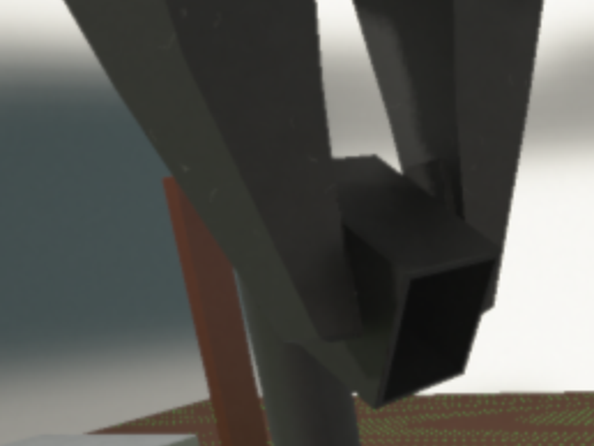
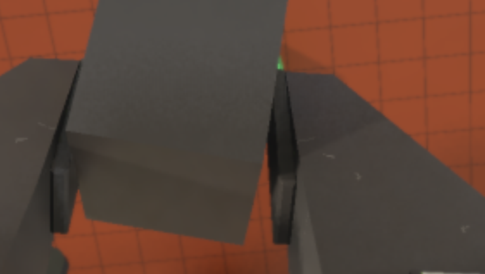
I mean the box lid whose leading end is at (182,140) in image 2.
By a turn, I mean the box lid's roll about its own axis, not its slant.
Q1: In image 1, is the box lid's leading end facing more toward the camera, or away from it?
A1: Toward
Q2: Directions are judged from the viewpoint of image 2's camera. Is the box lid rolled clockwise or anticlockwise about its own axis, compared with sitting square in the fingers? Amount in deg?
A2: Clockwise, 7°
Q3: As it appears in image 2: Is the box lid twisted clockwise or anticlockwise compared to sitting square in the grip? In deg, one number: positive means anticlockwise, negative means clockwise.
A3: -7
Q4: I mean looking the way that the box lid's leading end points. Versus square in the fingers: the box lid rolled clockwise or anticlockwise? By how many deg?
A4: Clockwise, 7°
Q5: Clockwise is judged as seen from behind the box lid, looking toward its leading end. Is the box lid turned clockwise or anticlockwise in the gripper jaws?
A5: Clockwise
